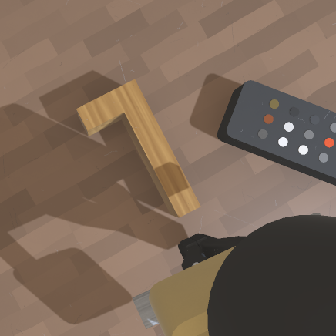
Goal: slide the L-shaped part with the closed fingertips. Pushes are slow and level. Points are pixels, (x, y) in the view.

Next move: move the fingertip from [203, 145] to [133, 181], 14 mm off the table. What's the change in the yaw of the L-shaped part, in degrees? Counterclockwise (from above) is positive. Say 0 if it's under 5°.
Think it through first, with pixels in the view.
In the view, it goes mostly left.
The center of mass is at [141, 142].
The push's line passes below the center of mass.
Pushing left, below the center of mass, turns it clockwise.
Answer: -42
